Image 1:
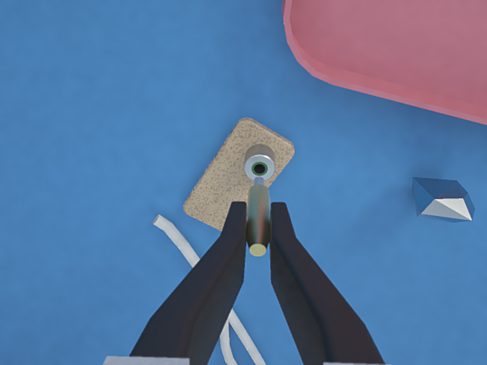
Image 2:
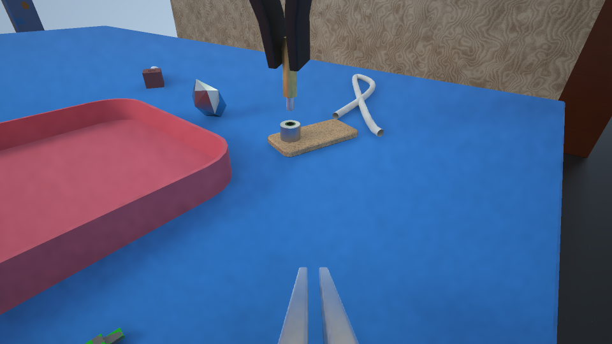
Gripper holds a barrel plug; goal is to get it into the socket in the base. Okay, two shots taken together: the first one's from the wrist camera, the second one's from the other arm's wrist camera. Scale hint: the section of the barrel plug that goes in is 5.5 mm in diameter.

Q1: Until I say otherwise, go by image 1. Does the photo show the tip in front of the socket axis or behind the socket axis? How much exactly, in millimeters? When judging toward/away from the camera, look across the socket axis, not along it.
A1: 0.0 mm
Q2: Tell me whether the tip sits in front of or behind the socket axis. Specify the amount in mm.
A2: 0.0 mm
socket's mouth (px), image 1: (259, 168)
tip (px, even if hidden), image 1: (259, 180)
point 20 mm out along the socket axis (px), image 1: (259, 190)
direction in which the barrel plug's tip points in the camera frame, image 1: [0.04, -0.55, 0.84]
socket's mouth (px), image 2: (290, 123)
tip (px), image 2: (290, 110)
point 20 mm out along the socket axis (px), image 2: (289, 98)
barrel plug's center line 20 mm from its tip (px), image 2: (289, 83)
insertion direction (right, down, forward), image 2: [-0.01, 0.85, 0.53]
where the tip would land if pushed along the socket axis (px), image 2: (290, 123)
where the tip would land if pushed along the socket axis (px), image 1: (259, 168)
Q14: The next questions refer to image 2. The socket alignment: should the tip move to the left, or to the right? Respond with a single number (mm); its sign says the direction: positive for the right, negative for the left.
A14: -0.1
